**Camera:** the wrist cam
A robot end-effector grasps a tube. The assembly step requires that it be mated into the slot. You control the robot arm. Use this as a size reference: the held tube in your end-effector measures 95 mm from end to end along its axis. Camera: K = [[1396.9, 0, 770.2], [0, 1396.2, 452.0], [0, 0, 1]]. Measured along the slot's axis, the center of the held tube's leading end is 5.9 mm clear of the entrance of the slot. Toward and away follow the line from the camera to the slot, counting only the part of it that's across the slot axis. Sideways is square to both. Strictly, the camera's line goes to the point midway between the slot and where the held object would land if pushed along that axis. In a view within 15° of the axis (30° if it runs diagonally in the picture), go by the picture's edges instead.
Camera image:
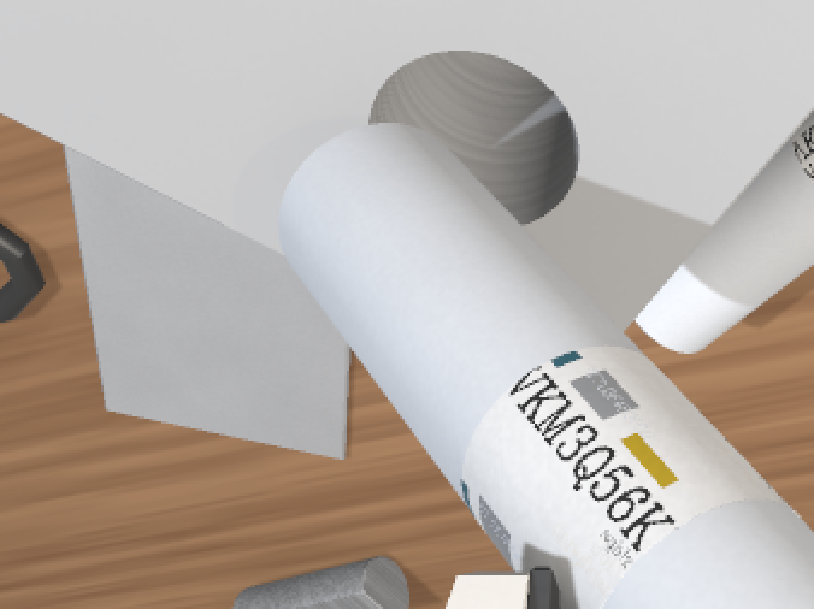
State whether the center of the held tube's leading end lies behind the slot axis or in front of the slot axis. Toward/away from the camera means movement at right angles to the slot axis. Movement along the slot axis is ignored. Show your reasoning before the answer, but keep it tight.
Tip at (371, 208), slot at (474, 145)
Gap along the axis ≈ 5.9 mm
Pushed straight in, it lands at (381, 179)
Its miss has a component of 63.0 px away from the viewer
Scale that way ≈ 6.99 px/mm
Offset = 63.0 / 6.99 = 9.0 mm
Answer: behind

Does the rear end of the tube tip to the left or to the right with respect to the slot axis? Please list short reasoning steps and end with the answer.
Tip at (371, 208)
50 mm back along its center line: (586, 464)
If it were straight, that would be at (259, 533)
The difference has a component of 291.3 px to the right
At about 11.09 px/mm, that's 291.3 / 11.09 = 26.3 mm
Its rear end leans asin(26.3 / 50) = 32° that way, so its tip points to the left
Answer: right

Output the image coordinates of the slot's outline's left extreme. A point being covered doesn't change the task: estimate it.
(371, 108)

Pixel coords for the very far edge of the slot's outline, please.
(448, 223)

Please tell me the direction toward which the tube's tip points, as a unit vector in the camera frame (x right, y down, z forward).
[-0.57, -0.59, 0.58]

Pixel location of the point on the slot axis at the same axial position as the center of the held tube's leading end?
(467, 174)
